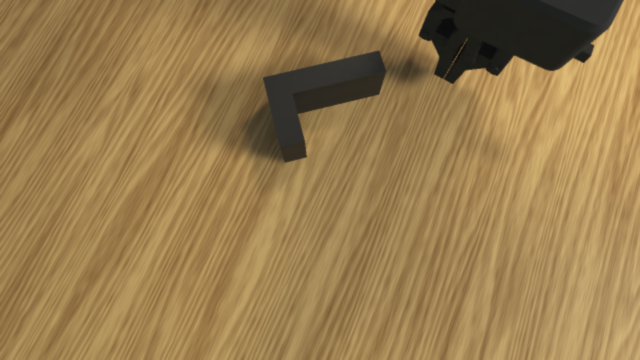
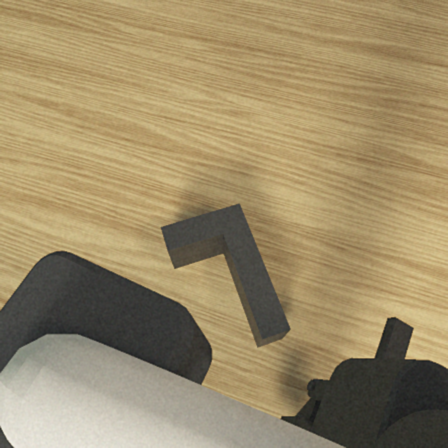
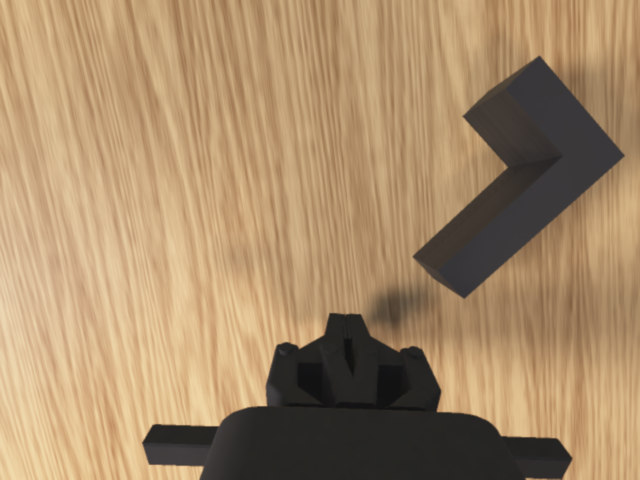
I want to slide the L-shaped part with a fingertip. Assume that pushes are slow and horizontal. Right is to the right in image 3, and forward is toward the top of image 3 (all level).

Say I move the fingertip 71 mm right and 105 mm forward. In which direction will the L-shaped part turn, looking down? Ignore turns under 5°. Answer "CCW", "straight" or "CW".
CW

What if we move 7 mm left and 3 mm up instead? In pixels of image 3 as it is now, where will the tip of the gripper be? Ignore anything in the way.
(327, 339)
